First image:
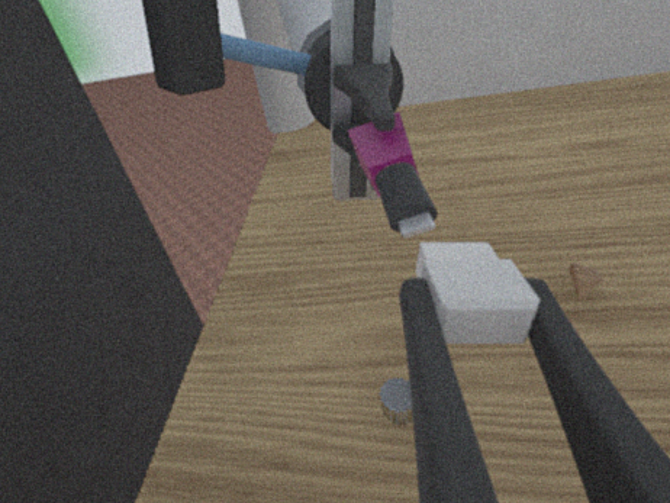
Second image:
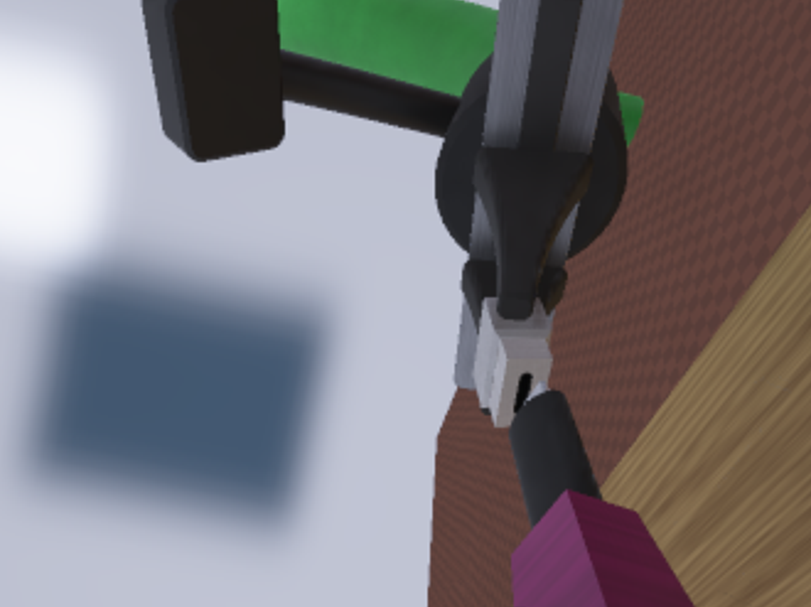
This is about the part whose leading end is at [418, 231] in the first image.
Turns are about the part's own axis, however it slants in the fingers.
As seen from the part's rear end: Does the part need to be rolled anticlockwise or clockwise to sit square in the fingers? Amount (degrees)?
Anticlockwise, 20°

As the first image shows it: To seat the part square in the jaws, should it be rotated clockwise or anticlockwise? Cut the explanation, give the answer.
Clockwise

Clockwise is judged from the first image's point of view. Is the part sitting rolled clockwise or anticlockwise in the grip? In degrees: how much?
Anticlockwise, 20°

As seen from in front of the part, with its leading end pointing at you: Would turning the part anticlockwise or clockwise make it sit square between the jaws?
Clockwise
